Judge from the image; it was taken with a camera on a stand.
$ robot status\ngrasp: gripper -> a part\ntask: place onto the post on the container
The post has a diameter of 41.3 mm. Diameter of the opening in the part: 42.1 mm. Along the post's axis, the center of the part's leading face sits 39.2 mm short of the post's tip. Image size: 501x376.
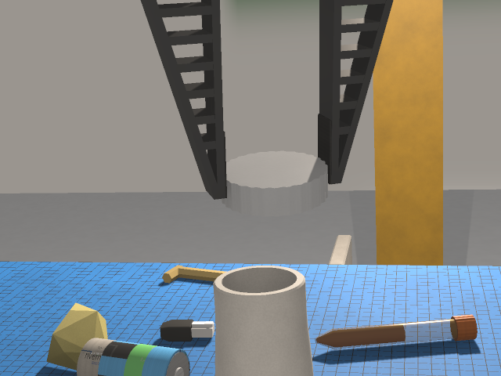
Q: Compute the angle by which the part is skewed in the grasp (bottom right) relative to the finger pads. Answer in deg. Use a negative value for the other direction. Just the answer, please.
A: 2
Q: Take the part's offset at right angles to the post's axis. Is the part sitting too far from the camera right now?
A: No
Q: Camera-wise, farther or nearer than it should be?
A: Nearer
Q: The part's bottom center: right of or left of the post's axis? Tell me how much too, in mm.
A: Right, 8.6 mm
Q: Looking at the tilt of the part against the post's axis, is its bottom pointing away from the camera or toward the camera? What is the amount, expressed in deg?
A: Away, 8 degrees
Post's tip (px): (259, 279)
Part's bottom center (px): (274, 195)
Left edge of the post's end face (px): (215, 281)
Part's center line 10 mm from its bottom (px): (273, 173)
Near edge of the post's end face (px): (259, 295)
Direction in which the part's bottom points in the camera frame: [0.05, 0.93, 0.36]
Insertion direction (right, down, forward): [0.06, 0.97, 0.23]
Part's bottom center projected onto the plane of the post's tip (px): (278, 281)
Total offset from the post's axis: 9.3 mm
